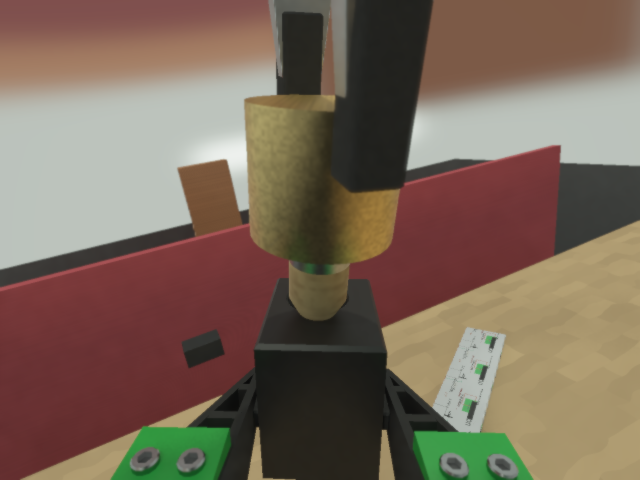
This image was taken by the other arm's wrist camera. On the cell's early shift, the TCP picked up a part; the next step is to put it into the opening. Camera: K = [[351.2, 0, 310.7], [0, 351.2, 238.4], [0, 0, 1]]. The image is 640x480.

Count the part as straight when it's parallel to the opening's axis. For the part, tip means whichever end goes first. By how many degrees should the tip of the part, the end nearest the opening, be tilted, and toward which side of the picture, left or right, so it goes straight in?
2.6° to the right

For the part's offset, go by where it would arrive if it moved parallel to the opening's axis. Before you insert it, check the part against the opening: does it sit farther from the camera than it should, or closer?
Closer

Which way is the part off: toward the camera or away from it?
Toward the camera, 7.7 mm.

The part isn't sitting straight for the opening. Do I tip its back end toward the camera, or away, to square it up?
Away

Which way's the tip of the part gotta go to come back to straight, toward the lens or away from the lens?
Toward
